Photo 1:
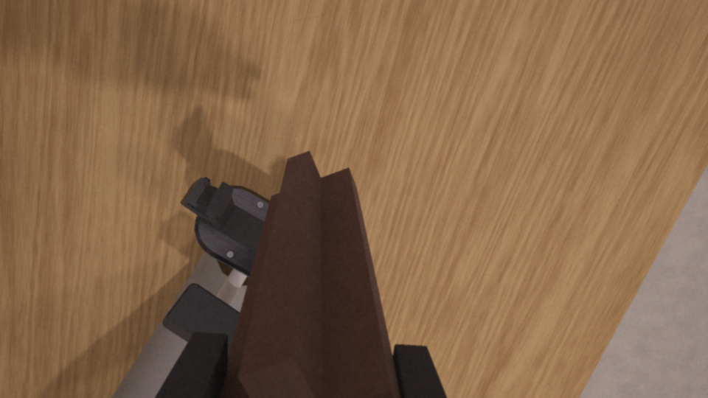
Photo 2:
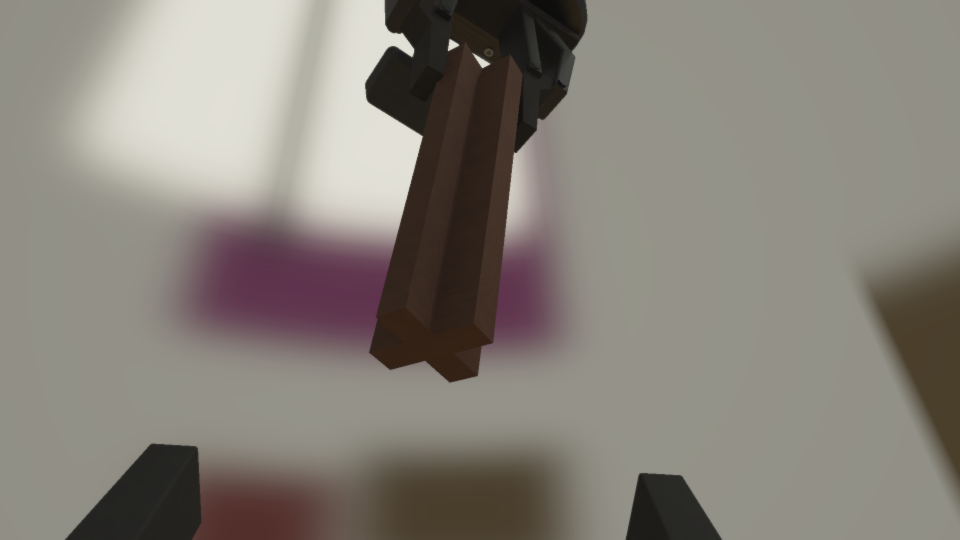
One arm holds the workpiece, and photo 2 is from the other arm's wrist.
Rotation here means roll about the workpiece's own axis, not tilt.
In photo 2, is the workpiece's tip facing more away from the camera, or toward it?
Toward
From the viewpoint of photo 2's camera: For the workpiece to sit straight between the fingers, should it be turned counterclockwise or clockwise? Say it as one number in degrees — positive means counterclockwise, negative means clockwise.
25.4
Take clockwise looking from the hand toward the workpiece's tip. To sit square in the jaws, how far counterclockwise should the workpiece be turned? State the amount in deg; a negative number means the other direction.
-25.4
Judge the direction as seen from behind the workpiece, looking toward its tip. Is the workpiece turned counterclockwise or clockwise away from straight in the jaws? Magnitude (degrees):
Counterclockwise, 25.4°
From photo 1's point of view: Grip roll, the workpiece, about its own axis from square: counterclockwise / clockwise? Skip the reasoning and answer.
Counterclockwise
